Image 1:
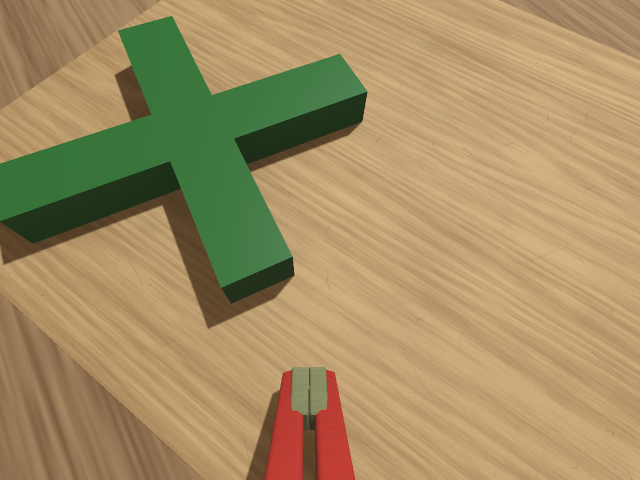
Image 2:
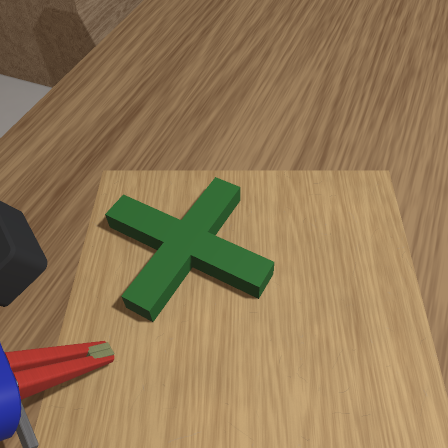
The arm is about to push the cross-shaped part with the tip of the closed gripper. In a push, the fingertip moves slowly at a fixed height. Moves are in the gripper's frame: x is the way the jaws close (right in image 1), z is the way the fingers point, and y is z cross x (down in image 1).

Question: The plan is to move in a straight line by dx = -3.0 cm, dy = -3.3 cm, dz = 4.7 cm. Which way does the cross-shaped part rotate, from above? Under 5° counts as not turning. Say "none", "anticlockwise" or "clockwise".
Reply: none

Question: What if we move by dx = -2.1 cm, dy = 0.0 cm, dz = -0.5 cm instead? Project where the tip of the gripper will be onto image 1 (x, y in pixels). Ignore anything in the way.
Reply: (247, 387)

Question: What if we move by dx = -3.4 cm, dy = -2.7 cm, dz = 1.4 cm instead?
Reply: (210, 289)

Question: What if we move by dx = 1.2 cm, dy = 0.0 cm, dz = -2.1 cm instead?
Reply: (349, 427)

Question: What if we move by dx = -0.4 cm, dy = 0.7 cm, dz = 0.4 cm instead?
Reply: (297, 380)
